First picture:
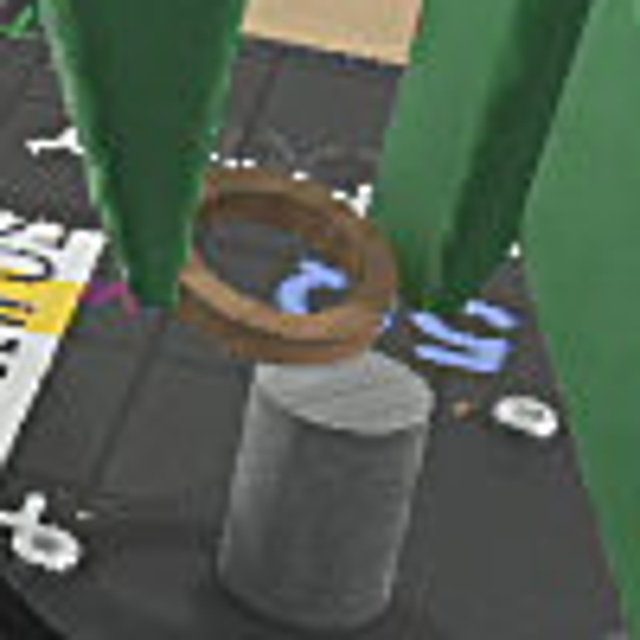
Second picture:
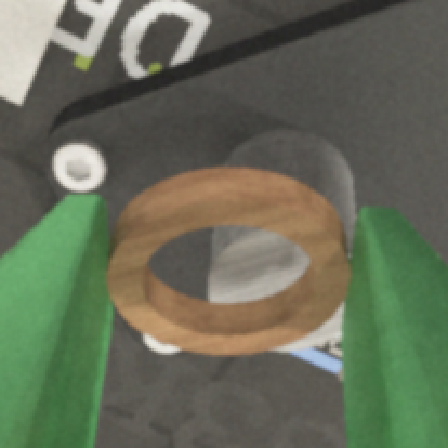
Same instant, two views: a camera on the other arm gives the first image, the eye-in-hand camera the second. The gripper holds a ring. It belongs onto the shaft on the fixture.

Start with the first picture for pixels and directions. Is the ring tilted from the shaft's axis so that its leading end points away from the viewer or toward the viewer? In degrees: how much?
away, 13°

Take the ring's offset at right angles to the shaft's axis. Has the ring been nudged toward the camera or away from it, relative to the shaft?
Away from it

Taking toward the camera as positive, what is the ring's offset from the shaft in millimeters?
-6.0 mm

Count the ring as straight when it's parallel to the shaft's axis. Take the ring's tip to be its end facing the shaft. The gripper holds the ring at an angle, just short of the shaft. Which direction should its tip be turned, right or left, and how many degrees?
Right, 10 degrees

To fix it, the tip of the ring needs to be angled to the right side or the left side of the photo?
It needs to be angled to the right side.

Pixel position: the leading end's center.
(263, 281)

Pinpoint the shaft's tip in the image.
(342, 385)

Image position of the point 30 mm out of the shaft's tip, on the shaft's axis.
(401, 106)

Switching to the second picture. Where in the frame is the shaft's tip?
(284, 291)

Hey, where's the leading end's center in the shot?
(227, 249)

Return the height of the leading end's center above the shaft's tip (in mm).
6.3 mm

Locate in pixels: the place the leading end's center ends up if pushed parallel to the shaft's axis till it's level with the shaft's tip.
(230, 217)

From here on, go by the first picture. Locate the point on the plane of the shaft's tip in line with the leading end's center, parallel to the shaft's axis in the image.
(252, 336)
